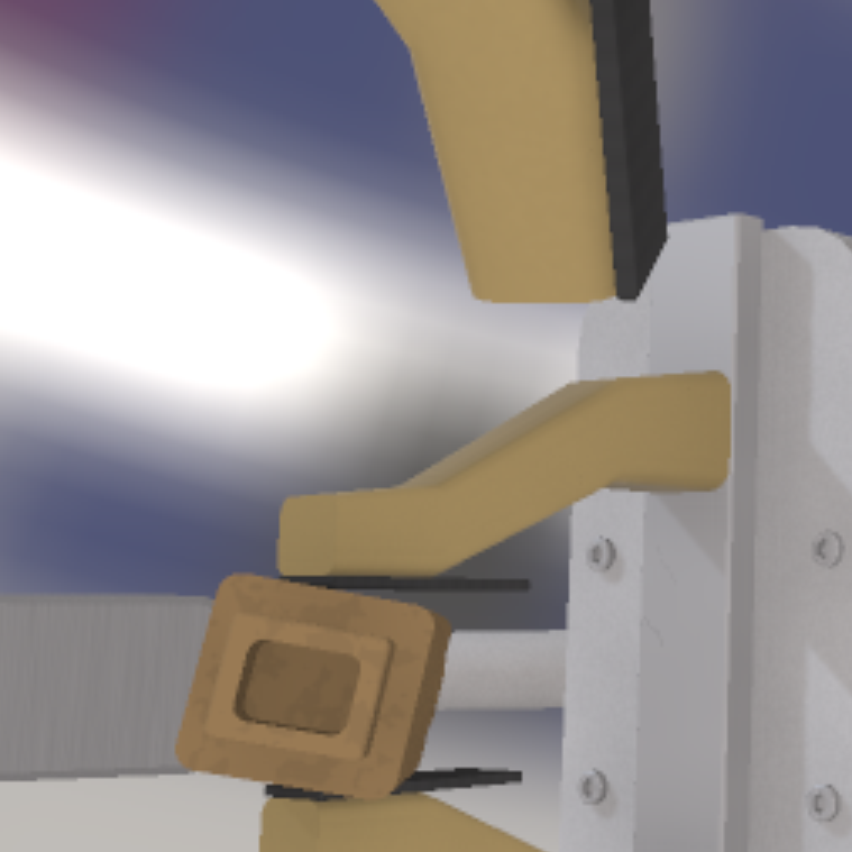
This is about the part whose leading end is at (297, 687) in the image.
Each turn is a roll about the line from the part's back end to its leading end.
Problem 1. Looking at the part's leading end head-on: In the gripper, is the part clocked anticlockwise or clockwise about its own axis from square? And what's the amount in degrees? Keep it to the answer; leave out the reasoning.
Clockwise, 11 degrees

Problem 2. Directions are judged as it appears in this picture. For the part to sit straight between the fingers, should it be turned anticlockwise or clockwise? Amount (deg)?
Anticlockwise, 11 degrees

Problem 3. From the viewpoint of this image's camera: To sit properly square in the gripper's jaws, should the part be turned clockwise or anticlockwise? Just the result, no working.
Anticlockwise
